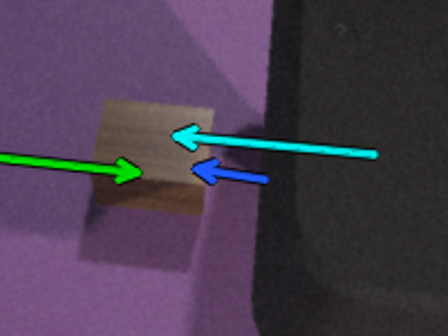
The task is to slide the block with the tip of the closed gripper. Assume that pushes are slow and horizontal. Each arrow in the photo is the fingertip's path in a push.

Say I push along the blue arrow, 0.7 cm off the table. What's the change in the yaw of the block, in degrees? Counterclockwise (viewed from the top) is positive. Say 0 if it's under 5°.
0
